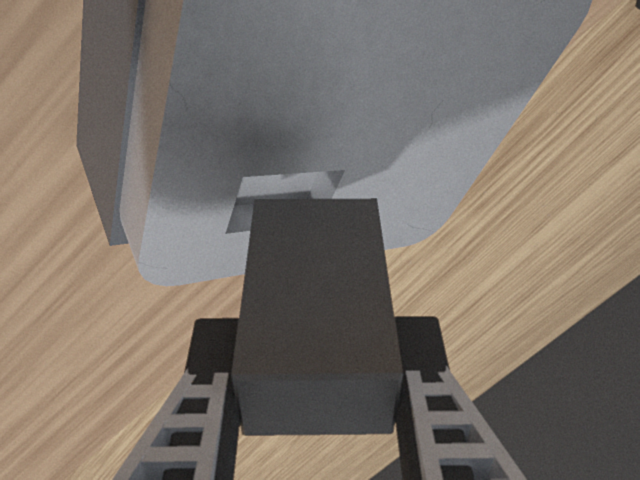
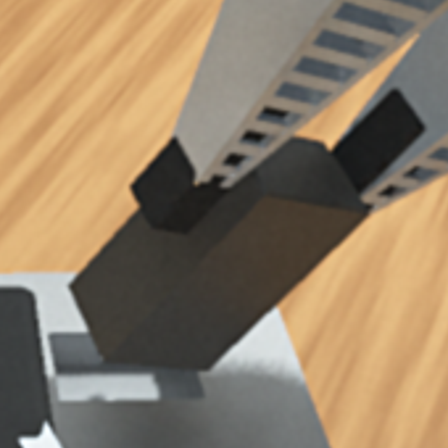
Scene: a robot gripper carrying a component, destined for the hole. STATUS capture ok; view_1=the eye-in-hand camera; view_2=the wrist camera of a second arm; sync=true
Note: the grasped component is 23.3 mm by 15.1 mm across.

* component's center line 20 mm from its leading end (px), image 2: (210, 254)
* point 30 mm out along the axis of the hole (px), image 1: (351, 313)
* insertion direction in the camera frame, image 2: [-0.01, 0.83, 0.56]
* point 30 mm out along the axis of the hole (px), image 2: (144, 227)

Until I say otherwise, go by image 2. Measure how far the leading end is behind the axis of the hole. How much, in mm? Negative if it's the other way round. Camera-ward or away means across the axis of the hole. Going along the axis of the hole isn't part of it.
-4.0

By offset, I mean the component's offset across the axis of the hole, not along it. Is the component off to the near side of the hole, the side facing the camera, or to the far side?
near
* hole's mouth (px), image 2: (124, 364)
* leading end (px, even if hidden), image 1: (316, 227)
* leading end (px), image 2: (135, 331)
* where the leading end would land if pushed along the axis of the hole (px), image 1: (291, 187)

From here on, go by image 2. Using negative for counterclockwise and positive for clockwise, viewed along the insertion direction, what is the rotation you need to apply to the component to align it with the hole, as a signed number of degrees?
+18°

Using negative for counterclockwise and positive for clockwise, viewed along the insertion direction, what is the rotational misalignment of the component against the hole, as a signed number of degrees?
-18°
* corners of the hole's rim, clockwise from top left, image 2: (46, 332), (185, 330), (206, 398), (60, 400)
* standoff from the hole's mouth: 11.6 mm
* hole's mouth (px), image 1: (285, 201)

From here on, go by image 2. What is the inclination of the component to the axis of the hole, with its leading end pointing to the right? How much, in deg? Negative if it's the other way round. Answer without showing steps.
-29

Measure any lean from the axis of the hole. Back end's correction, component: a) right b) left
b
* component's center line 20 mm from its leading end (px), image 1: (316, 301)

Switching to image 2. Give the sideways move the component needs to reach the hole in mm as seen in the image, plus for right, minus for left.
-1.0 mm

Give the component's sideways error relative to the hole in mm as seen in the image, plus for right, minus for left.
+1.0 mm
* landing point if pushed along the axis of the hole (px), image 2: (127, 382)
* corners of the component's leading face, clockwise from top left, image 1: (258, 199), (373, 198), (369, 253), (263, 254)

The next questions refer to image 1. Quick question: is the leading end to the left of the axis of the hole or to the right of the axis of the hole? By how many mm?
right, 2.6 mm

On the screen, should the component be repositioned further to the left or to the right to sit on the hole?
It should be repositioned further to the left.

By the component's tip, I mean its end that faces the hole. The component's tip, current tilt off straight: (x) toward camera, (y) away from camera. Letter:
y

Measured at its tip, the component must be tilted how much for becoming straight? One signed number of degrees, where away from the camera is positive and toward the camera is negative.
-22°
